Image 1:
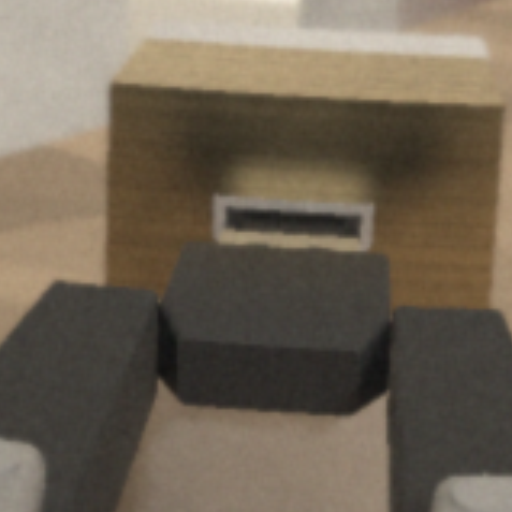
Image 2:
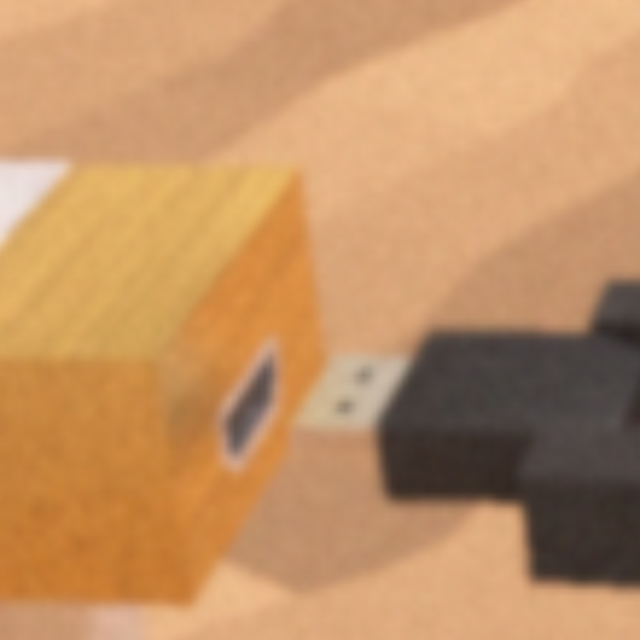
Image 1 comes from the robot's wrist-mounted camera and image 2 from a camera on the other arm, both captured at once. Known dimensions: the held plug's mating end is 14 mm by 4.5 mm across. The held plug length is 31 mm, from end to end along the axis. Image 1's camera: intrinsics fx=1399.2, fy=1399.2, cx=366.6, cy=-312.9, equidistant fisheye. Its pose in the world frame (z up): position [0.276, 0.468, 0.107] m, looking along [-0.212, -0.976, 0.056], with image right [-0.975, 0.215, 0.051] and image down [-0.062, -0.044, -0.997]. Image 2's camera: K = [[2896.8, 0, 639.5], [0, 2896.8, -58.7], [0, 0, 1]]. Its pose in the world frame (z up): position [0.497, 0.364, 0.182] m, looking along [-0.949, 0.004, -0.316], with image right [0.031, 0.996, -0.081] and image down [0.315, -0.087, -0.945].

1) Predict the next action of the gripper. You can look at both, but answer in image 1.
It's lined up and straight, so slide it straight in.
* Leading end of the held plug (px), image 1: (289, 253)
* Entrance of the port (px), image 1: (292, 233)
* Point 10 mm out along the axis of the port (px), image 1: (286, 264)
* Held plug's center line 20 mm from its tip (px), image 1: (277, 327)
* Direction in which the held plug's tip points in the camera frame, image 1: [0.00, 0.06, 1.00]
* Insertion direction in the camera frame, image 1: [0.00, 0.06, 1.00]
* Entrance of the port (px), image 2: (251, 408)
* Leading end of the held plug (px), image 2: (313, 411)
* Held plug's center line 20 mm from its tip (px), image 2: (519, 415)
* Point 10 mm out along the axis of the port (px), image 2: (352, 410)
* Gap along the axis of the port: 6 mm
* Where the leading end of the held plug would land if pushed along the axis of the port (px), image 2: (251, 410)
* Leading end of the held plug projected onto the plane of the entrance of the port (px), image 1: (293, 235)
